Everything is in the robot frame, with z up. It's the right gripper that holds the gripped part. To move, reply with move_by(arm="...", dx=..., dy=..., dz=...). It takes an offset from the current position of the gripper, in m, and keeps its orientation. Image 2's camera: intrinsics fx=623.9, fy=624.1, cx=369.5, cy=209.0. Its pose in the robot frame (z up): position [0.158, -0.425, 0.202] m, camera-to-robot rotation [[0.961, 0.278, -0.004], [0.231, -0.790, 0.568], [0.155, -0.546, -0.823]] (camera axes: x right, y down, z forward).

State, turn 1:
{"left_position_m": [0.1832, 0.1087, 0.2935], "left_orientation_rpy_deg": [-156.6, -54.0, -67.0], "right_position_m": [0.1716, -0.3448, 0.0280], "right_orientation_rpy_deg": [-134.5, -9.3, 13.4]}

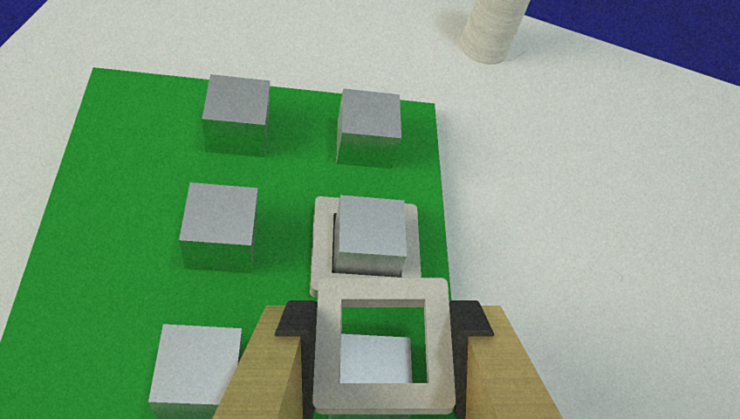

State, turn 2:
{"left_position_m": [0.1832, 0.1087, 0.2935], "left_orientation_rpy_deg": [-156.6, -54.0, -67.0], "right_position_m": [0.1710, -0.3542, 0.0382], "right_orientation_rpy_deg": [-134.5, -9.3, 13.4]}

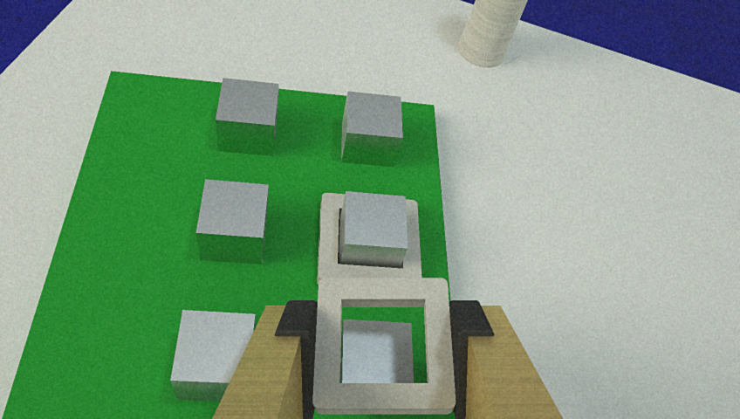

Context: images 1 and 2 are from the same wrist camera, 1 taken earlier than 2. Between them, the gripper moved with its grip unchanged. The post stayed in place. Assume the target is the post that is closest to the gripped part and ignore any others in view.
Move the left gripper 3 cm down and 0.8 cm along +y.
move_by(arm="left", dx=0.0000, dy=0.0080, dz=-0.0300)
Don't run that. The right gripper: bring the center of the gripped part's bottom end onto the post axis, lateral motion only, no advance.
move_by(arm="right", dx=0.0003, dy=0.0043, dz=0.0000)
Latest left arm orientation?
[-156.6, -54.0, -67.0]
